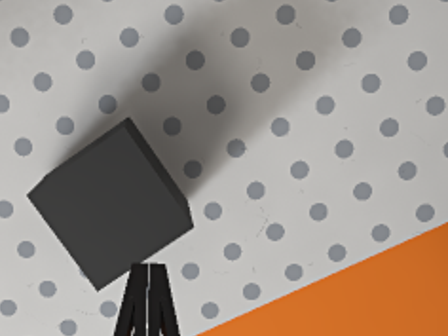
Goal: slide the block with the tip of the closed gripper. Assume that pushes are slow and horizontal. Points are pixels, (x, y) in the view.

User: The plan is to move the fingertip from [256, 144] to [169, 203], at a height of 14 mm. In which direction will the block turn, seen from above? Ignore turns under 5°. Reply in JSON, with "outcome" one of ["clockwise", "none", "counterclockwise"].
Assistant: {"outcome": "clockwise"}
